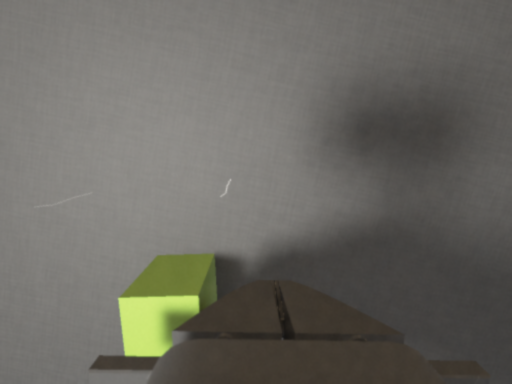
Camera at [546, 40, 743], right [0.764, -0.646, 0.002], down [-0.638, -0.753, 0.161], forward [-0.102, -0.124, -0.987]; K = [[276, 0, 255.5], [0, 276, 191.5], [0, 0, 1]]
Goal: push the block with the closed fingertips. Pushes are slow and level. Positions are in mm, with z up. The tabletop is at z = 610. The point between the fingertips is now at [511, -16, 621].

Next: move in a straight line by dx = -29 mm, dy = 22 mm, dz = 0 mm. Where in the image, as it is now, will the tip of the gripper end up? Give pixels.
[198, 290]

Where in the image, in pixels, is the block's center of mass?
[176, 300]

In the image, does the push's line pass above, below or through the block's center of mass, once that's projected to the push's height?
Through it

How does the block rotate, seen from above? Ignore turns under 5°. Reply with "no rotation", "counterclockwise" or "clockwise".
no rotation

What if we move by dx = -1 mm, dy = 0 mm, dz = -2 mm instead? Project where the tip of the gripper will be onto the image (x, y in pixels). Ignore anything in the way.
[272, 285]

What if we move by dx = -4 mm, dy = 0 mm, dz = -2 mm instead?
[267, 289]

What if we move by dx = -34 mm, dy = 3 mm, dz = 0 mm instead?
[216, 325]
